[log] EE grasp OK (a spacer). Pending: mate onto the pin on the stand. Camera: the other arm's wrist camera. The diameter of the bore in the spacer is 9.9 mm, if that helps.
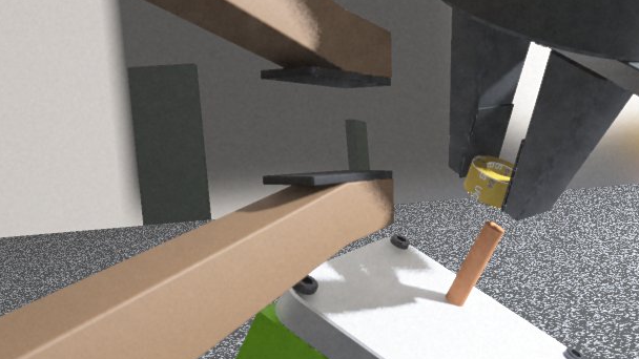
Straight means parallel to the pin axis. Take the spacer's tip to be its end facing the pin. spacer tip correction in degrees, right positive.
-7

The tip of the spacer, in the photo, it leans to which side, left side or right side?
right

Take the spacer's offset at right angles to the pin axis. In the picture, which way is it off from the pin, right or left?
left

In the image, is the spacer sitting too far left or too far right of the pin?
Left

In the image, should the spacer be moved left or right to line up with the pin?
Right

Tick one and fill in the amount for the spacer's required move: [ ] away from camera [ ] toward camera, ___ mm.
Toward camera, 4.0 mm

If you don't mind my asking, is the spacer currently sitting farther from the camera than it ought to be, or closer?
farther

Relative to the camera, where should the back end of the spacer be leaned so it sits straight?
Away from the camera

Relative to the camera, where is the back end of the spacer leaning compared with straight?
Toward the camera

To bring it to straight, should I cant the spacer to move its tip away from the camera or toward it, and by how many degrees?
Tip toward the camera, 9°
